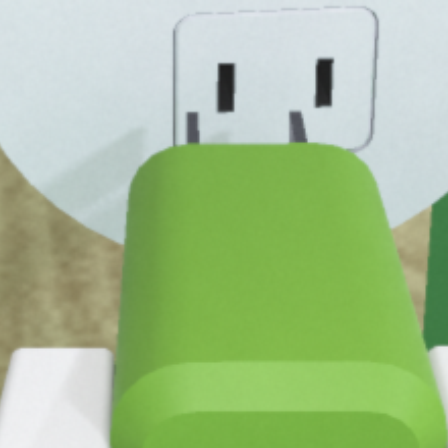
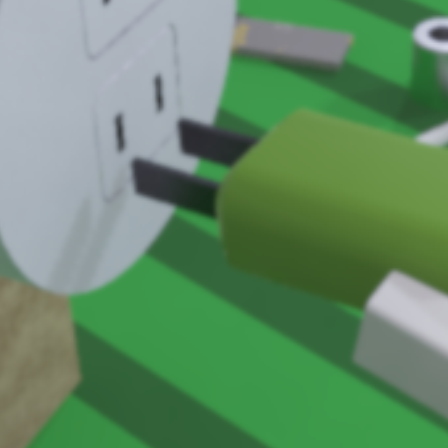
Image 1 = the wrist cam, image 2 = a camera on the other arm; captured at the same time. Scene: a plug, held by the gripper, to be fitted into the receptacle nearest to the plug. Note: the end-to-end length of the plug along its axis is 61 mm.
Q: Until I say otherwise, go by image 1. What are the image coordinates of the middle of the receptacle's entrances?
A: x=275, y=85
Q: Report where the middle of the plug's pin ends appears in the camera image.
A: x=243, y=133
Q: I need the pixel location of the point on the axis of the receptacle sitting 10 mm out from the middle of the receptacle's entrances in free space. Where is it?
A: x=290, y=124
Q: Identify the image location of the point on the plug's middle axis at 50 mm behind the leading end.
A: x=271, y=396
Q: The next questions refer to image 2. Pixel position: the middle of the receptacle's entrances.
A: x=139, y=112
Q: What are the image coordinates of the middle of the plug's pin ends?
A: x=157, y=154
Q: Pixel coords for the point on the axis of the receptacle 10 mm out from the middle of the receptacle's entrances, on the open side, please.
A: x=195, y=127
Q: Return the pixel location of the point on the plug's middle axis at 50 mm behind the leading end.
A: x=441, y=240
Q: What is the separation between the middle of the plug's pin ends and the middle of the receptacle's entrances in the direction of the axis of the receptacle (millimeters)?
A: 5.5 mm
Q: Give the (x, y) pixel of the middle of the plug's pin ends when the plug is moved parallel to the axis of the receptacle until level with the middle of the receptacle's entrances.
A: x=126, y=146
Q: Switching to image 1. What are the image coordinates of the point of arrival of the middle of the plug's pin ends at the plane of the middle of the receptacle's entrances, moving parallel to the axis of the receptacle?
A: x=236, y=111
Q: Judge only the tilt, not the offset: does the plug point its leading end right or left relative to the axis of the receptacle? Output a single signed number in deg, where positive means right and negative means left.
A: 5
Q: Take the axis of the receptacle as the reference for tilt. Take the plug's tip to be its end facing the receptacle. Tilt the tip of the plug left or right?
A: Left
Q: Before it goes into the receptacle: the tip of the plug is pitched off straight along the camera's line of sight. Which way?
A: Away from the lens
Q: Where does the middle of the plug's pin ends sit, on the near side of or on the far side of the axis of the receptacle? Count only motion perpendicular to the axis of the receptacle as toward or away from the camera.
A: far side
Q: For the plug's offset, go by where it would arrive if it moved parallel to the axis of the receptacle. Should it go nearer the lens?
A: Yes
